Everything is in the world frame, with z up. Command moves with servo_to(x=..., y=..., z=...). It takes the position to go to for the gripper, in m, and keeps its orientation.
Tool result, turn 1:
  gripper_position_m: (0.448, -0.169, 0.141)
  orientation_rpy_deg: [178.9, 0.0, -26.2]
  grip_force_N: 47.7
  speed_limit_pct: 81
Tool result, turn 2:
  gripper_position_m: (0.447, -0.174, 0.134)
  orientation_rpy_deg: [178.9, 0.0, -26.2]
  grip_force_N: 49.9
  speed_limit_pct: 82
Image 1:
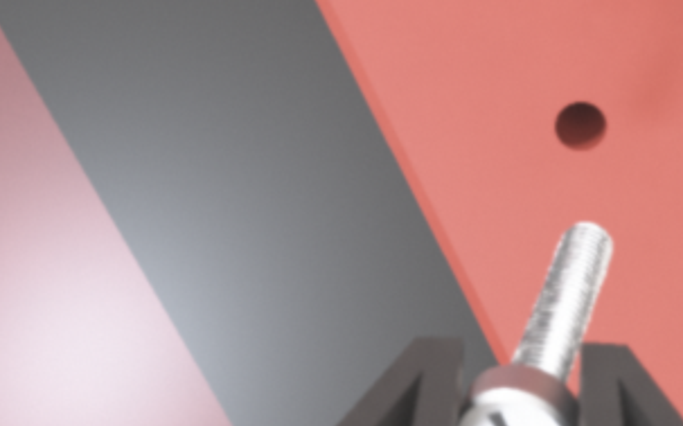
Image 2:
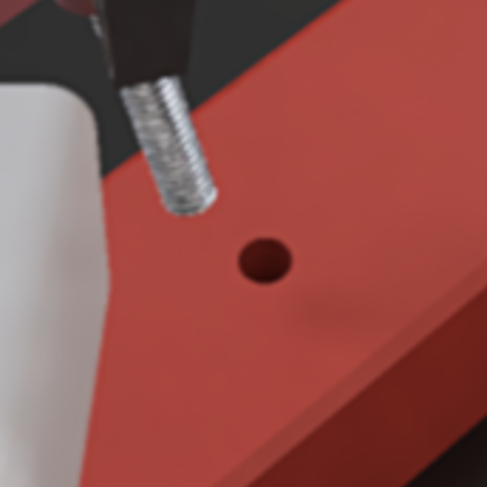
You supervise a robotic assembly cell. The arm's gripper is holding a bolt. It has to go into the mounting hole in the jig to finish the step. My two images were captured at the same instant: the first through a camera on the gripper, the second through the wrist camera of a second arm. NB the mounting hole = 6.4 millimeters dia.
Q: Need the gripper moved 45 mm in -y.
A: servo_to(x=0.447, y=-0.219, z=0.134)

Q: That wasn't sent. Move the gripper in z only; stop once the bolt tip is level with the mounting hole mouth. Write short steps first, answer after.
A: Now at (0.447, -0.174, 0.134)
Move by (0.000, 0.000, -0.018)
x: 0.447 + 0.000 = 0.447
y: -0.174 + 0.000 = -0.174
z: 0.134 - 0.018 = 0.116
Answer: servo_to(x=0.447, y=-0.174, z=0.116)
